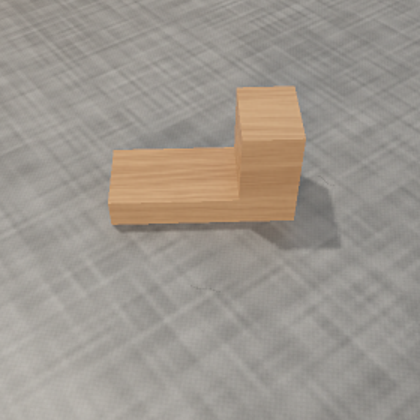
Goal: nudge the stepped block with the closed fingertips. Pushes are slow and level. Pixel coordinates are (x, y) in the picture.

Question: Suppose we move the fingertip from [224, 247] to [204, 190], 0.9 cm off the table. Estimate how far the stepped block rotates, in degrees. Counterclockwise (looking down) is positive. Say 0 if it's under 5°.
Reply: -14
